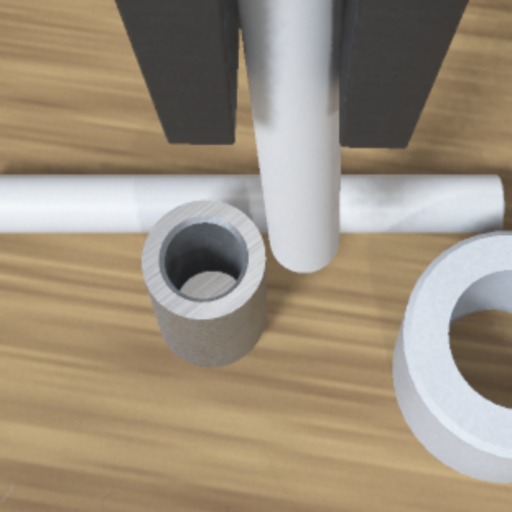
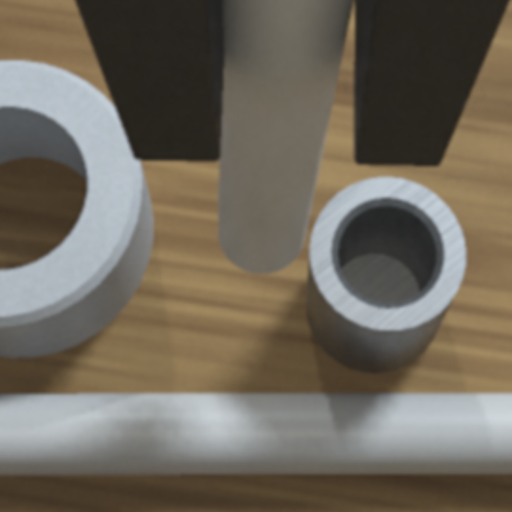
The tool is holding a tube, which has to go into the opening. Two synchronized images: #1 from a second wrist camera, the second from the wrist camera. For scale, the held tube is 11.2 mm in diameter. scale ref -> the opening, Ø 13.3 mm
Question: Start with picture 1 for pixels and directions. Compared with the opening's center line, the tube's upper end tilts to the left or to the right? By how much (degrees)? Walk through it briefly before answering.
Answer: Tip at (304, 238)
50 mm back along its center line: (297, 108)
If it were straight, that would be at (312, 102)
The difference has a component of 15.8 px to the left
At about 8.04 px/mm, that's 15.8 / 8.04 = 2.0 mm
Its upper end leans asin(2.0 / 50) = 2° that way, so its tip points to the right
Answer: left, 2 degrees
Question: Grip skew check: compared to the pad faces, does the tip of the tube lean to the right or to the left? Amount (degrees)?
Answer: right, 2 degrees
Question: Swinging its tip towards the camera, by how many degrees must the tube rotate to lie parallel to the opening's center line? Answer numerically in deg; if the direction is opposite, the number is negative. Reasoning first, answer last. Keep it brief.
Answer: Tip at (304, 238)
50 mm back along its center line: (297, 108)
If it were straight, that would be at (312, 102)
The difference has a component of 5.4 px nearer to the camera
At about 7.28 px/mm, that's 5.4 / 7.28 = 0.7 mm
Its upper end leans asin(0.7 / 50) = 1° that way, so its tip points further from the camera
Answer: 1
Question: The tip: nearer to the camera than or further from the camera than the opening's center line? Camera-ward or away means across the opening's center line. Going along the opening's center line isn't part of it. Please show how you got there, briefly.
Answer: Picture 1: tip at (304, 238), opening at (203, 258)
Picture 2: tip at (261, 230), opening at (387, 252)
Let g be the gap along the axis, d the offset away from picture 1's camera, and s the offset to the right in picture 1
s ≈ 16.6 mm
In picture 1 it looks 0.2 mm out along the axis: 0.32 g + 0.94 d - 0.12 s = 0.2
In picture 2 it looks -1.8 mm out along the axis: 0.25 g - 0.91 d - 0.33 s = -1.8
Solving: g = 10.4 mm, d = -1.2 mm
Answer: nearer
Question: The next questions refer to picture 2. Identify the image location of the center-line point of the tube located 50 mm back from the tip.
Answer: (277, 88)
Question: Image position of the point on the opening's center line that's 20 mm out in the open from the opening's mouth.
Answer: (398, 211)
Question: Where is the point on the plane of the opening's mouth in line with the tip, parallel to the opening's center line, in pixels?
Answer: (262, 250)
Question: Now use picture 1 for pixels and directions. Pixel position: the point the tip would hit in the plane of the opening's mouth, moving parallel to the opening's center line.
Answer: (303, 259)
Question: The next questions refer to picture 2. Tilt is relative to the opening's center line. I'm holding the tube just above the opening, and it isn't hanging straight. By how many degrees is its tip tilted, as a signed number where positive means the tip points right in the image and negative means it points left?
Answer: -2°
